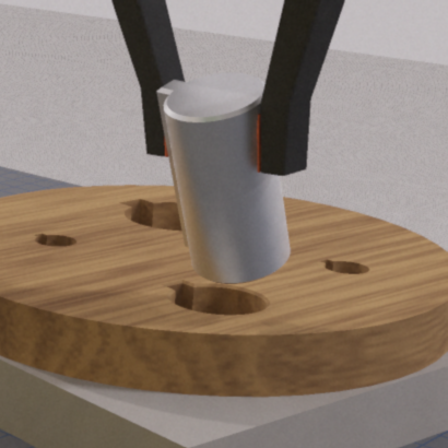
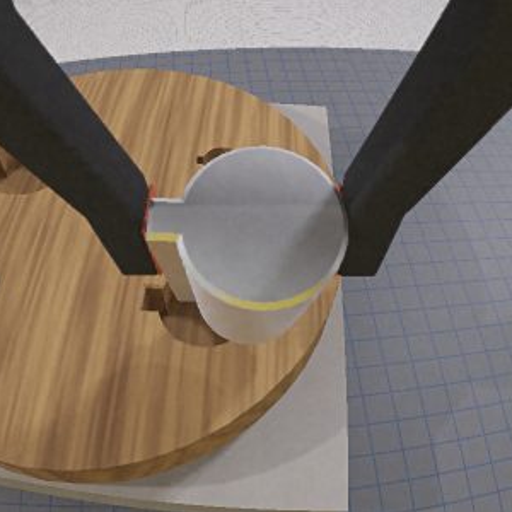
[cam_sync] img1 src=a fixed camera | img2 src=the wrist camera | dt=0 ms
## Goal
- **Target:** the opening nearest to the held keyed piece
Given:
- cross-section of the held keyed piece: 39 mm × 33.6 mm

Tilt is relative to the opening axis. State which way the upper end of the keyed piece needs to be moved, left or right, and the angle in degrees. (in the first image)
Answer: Right, 12 degrees
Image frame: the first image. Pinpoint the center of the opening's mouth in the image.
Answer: [218, 298]
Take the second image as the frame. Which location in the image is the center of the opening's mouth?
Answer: [206, 301]
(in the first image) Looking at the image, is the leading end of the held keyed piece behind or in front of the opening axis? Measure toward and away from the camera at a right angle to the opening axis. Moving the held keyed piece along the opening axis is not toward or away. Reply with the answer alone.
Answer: In front
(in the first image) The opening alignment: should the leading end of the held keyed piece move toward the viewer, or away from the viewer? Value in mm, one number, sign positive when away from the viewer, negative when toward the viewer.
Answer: 15.5
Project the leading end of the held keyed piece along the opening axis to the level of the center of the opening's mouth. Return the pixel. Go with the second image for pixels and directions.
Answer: [248, 322]
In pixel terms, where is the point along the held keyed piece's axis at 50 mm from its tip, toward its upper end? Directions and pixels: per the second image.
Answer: [259, 243]
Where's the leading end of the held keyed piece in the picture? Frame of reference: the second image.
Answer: [250, 291]
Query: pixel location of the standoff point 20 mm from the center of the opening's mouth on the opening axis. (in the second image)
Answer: [203, 269]
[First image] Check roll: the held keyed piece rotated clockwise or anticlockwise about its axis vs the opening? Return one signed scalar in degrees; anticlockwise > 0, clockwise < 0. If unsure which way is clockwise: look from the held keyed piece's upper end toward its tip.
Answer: 1
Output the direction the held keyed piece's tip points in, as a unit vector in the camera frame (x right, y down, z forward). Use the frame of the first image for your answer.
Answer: [0.26, 0.82, 0.51]
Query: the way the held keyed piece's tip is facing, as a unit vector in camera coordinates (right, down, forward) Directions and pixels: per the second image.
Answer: [-0.01, 0.25, 0.97]
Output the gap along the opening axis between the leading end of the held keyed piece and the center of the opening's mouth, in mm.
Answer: 20.1 mm
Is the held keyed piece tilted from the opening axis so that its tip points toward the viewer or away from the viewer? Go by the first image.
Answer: Away
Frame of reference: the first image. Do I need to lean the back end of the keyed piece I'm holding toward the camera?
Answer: No.
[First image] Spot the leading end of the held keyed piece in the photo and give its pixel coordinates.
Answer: [241, 259]
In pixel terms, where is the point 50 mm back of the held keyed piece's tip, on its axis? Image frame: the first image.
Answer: [220, 132]
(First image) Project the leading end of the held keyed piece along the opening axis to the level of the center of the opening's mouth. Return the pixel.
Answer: [235, 313]
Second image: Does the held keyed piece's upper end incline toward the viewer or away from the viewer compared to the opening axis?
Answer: Toward
